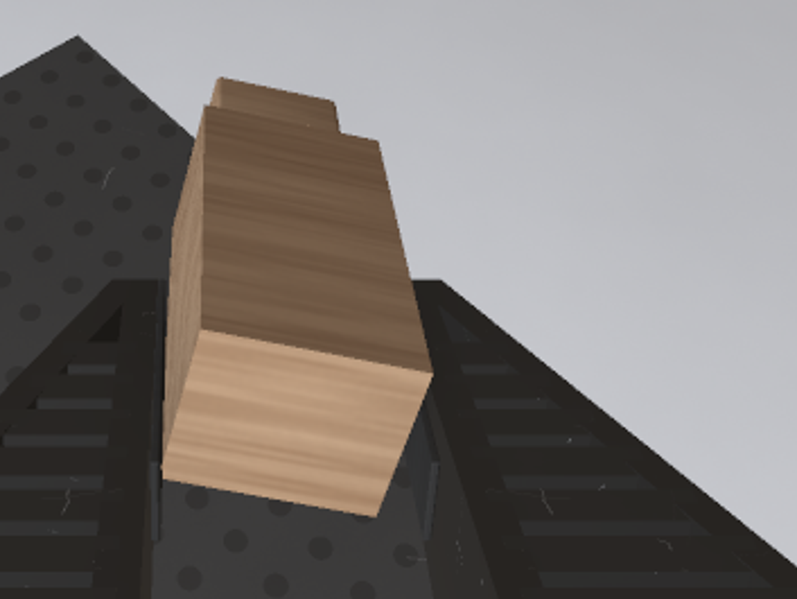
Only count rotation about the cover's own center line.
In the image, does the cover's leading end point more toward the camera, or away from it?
away
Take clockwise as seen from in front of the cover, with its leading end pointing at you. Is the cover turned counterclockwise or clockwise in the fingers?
counterclockwise
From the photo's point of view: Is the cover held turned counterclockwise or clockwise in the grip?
clockwise
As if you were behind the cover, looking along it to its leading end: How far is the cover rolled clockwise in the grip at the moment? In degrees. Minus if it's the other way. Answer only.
13
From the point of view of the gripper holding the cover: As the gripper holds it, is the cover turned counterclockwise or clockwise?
clockwise
